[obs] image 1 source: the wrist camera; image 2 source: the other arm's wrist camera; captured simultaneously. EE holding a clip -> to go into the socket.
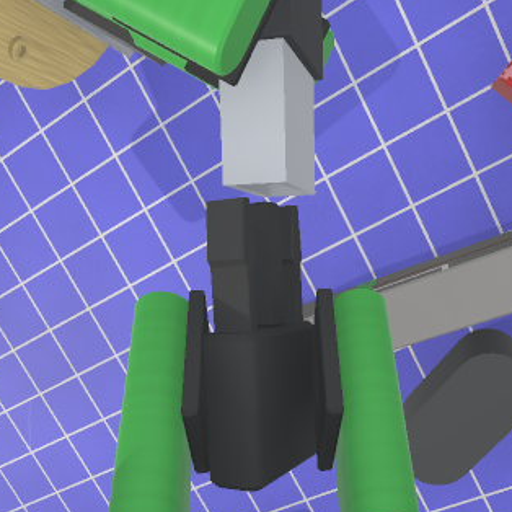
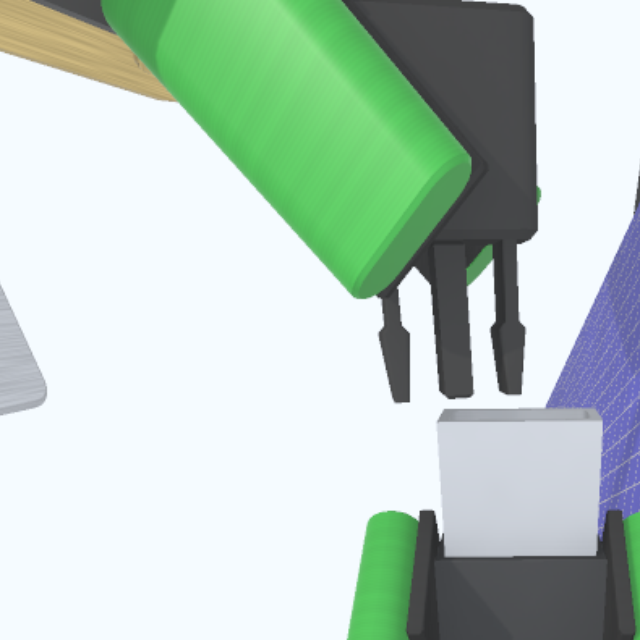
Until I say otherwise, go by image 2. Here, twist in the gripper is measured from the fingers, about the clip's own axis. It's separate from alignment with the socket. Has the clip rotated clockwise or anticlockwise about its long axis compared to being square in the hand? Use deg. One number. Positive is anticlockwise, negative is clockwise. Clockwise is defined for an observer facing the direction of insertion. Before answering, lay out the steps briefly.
Across its tip, its midline runs from [393, 400] to [516, 392]
Square in the fingers, that would run from [399, 396] to [515, 396]
So it's rolled about 30° anticlockwise
Answer: 30
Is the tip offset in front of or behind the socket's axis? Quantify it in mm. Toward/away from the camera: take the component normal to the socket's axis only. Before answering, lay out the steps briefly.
Image 2: tip at [456, 396], socket at [519, 414]
Image 1: tip at [254, 203], socket at [273, 190]
Let g be the gap along the axis, d the offset away from image 2's camera, and s the offset to the right in image 2
s ≈ -9.1 mm
In image 2 it looks 2.6 mm out along the axis: 0.98 g + 0.18 d + 0.01 s = 2.6
In image 1 it looks -3.0 mm across the axis (right is positive): 0.96 d + 0.29 s = -3.0
Solving: g = 2.8 mm, d = -0.4 mm
Answer: In front, 0.4 mm
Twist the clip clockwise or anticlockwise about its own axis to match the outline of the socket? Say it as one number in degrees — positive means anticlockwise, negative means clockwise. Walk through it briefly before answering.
Across its tip, its midline runs from [393, 400] to [516, 392]
Matched to the socket, that would run from [394, 398] to [518, 393]
So it's rolled about 14° anticlockwise
Answer: -14
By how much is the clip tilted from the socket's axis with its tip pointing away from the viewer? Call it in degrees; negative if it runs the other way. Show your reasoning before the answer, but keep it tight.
If it were straight, the clip would be seen about 81° from end-on
It's seen about 83° from end-on
Its tail end leans 83 - 81 = 2° away from the viewer, so its tip points toward the viewer
Answer: -2
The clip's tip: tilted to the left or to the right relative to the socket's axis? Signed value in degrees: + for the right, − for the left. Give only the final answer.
1
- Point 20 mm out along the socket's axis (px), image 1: [276, 307]
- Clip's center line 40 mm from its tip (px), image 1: [268, 449]
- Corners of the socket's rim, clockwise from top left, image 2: [452, 410], [586, 409], [591, 418], [447, 420]
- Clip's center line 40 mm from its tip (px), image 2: [431, 48]
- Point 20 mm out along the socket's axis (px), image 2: [518, 262]
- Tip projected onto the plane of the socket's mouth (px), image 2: [457, 416]
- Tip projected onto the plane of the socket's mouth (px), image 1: [254, 185]
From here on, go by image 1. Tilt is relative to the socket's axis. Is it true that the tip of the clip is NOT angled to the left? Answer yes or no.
no
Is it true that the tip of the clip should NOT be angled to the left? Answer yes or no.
yes
